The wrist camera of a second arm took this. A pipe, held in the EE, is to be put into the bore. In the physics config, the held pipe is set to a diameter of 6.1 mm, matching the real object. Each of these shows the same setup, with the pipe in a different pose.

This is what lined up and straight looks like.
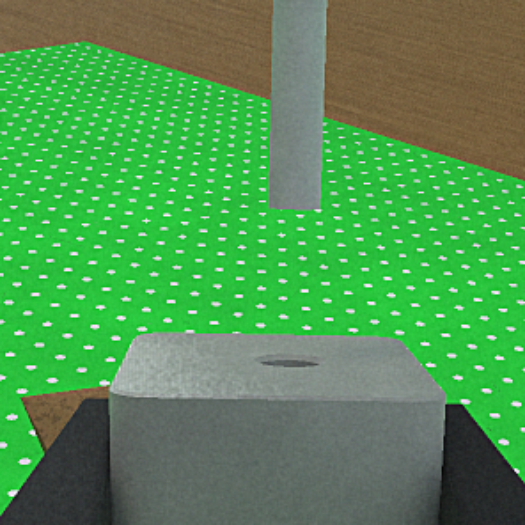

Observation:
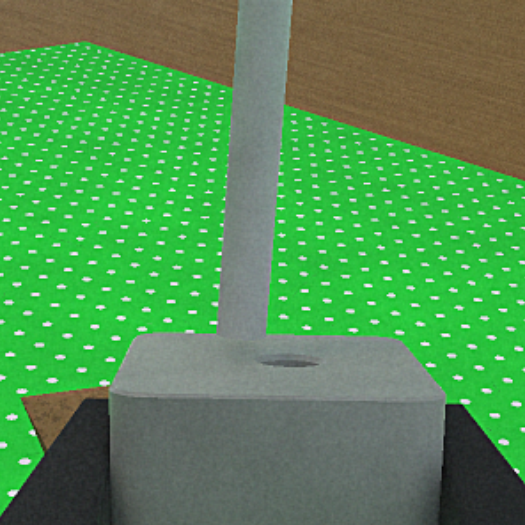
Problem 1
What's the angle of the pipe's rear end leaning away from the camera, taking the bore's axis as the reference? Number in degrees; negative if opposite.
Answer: -2
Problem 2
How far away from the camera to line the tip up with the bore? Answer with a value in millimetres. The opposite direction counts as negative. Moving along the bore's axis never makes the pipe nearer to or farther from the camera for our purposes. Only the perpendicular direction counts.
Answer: -3
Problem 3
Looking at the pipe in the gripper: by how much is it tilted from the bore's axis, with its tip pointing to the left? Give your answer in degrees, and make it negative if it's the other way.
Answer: 3
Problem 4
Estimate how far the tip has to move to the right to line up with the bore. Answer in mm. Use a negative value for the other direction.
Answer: 6

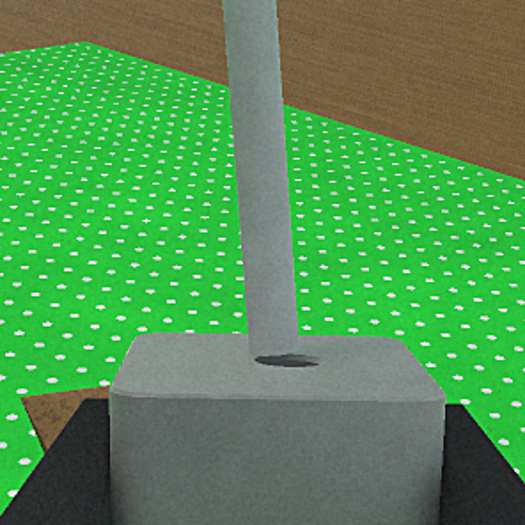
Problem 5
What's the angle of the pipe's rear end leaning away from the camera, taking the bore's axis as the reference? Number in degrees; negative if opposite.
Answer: -1
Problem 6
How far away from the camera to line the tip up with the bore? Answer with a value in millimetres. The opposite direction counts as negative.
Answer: -2
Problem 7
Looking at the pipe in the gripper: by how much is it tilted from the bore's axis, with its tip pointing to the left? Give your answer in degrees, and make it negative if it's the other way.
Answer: -5
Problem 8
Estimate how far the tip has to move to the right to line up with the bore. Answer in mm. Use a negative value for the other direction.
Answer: 2

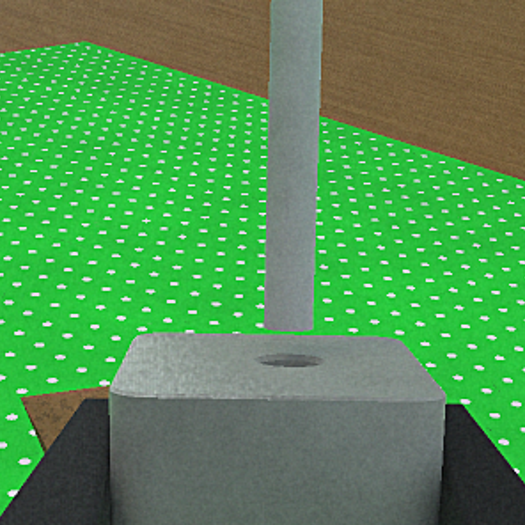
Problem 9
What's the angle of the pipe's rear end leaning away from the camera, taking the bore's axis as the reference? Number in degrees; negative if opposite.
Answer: 0
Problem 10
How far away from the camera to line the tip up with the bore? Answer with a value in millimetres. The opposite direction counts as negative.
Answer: -5
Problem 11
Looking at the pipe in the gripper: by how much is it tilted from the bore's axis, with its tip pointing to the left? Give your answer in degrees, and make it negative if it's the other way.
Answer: 0
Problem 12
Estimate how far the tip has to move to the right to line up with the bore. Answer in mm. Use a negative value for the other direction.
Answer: 0

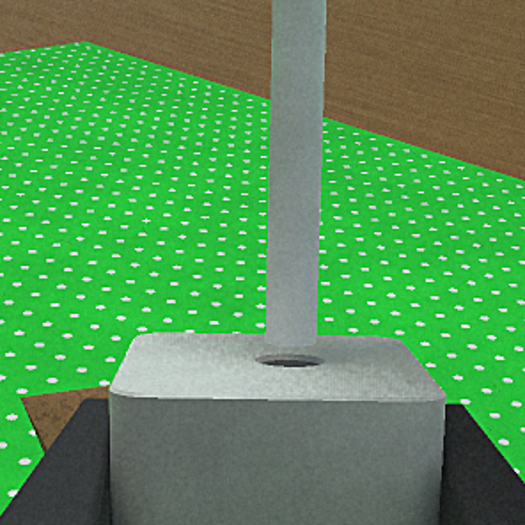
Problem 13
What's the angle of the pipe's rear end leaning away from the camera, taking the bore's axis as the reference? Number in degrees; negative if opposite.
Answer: 0
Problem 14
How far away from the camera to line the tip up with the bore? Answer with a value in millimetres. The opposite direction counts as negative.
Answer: 0
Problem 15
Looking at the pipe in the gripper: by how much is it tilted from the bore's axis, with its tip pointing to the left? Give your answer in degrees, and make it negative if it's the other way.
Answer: 0
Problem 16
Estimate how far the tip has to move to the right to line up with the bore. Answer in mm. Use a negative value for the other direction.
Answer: 0

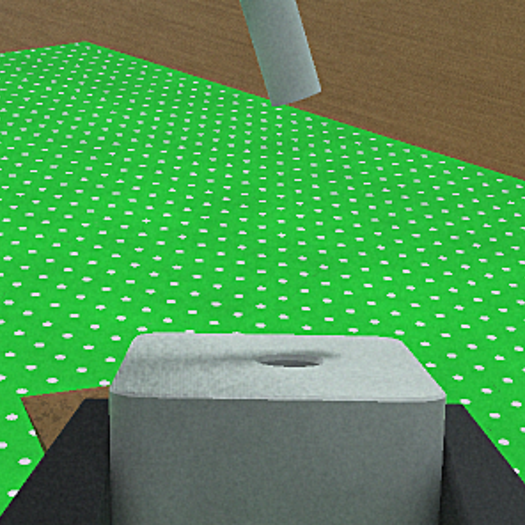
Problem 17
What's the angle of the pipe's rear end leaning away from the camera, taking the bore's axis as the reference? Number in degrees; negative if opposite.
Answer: -8
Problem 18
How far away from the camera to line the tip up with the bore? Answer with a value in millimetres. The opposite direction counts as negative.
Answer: -3
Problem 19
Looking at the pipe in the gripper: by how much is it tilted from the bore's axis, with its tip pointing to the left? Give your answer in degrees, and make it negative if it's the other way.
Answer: -19
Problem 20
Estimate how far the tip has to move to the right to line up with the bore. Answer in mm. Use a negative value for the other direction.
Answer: 0

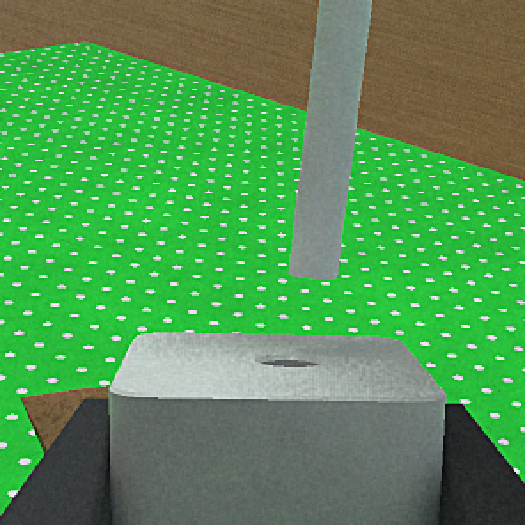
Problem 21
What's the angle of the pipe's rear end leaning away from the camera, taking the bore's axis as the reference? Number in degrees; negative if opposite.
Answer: -4
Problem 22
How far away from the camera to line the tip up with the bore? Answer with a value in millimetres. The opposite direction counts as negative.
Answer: -7
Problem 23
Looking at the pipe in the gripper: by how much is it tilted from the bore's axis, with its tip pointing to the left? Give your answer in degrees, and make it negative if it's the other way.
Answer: 5
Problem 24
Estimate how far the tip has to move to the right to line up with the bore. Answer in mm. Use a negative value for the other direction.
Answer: -2

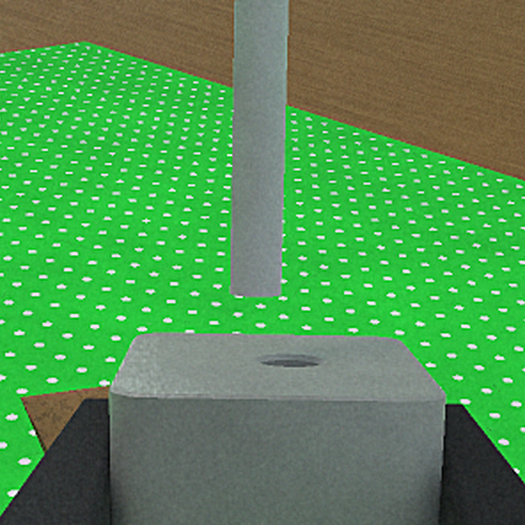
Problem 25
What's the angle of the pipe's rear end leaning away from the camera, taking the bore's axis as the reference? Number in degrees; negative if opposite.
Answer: 0
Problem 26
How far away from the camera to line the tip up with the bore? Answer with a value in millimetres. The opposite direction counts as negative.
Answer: 0
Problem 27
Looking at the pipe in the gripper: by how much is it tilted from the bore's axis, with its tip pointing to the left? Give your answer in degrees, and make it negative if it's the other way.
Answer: 0
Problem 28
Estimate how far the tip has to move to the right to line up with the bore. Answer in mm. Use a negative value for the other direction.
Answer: 4
